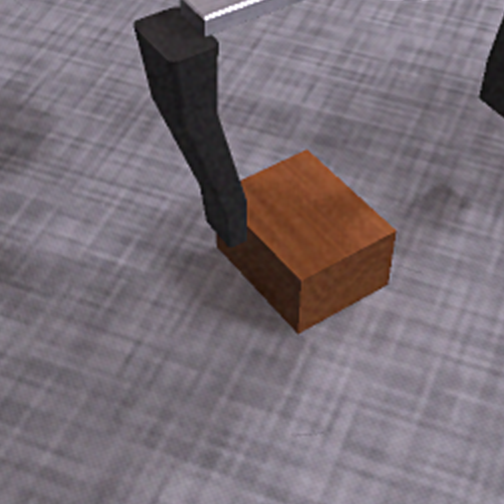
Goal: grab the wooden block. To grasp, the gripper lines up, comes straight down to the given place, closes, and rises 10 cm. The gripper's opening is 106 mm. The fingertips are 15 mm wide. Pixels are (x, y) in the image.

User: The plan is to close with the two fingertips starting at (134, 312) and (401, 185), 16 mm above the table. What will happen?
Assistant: It's held firmly, and lifts cleanly.
